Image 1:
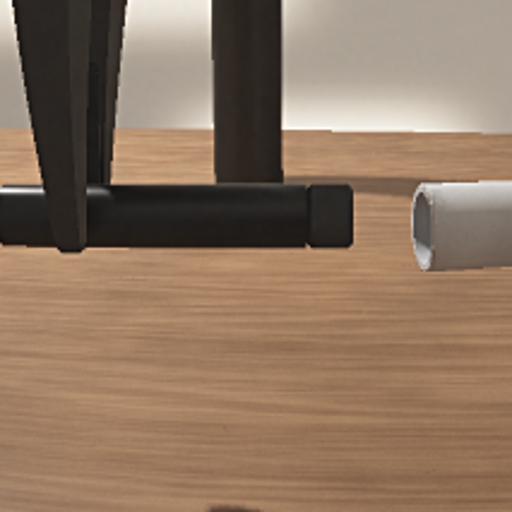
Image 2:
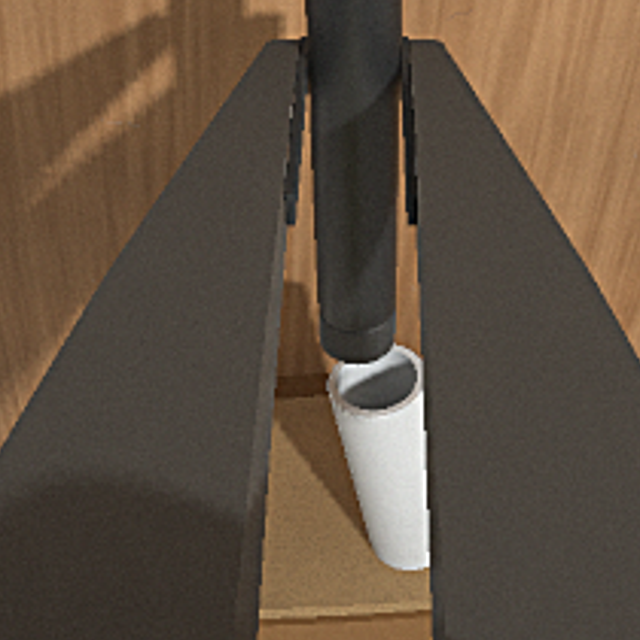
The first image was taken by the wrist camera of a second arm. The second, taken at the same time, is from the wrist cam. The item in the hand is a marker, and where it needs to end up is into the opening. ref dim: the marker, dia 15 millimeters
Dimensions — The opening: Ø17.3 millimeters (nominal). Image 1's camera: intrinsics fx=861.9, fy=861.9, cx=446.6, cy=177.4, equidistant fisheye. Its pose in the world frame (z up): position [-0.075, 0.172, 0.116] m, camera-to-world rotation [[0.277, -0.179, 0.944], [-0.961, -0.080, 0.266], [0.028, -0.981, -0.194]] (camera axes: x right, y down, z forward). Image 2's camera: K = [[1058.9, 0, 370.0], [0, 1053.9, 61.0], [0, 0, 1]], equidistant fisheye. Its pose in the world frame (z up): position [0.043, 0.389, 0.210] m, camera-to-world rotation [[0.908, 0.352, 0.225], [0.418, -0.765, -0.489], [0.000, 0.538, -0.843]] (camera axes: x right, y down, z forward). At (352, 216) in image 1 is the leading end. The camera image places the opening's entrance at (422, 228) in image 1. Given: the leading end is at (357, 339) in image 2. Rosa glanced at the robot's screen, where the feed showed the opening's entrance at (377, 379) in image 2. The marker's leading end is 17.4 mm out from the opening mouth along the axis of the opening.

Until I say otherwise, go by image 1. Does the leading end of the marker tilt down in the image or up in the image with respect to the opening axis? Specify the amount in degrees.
2° down
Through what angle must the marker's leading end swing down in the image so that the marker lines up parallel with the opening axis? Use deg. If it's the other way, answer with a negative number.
-2
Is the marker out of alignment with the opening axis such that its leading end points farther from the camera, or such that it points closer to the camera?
closer
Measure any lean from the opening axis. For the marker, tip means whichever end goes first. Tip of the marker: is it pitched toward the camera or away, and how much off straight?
Toward, 8°
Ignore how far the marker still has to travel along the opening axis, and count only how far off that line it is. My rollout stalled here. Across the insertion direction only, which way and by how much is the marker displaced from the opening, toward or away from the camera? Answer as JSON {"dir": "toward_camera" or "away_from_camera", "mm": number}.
{"dir": "toward_camera", "mm": 2.5}
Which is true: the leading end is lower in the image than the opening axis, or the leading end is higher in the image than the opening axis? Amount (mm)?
3.5 mm higher
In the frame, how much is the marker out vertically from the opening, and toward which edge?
3.5 mm, toward the top edge
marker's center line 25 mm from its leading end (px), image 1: (245, 216)
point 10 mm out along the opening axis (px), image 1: (381, 230)
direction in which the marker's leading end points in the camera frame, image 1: [0.99, 0.00, 0.15]
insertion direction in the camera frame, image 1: [0.96, -0.03, 0.29]
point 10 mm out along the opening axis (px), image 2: (370, 348)
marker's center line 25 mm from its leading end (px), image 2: (356, 248)
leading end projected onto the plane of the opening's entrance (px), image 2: (369, 394)
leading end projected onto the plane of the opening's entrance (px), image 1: (424, 213)
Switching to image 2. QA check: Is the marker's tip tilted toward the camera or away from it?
The tip is tilted 2° away from the camera.
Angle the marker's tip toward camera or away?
toward
